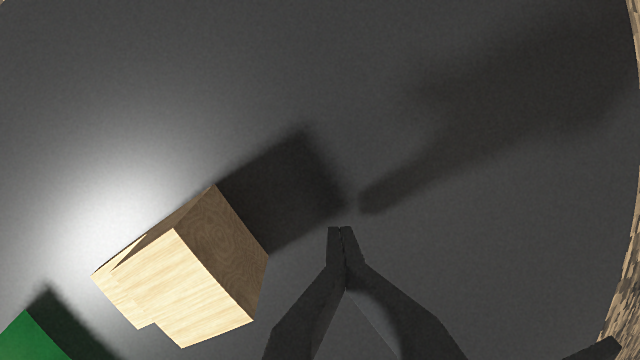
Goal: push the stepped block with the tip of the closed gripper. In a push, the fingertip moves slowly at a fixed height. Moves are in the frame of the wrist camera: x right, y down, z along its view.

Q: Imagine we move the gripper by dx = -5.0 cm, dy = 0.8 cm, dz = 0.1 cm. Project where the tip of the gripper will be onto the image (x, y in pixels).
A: (227, 253)

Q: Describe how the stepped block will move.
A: It slides along with almost no turn.

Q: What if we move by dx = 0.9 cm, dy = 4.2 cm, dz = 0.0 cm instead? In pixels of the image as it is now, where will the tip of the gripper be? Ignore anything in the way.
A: (358, 326)

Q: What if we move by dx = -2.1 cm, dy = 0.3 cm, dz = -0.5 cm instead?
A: (288, 249)
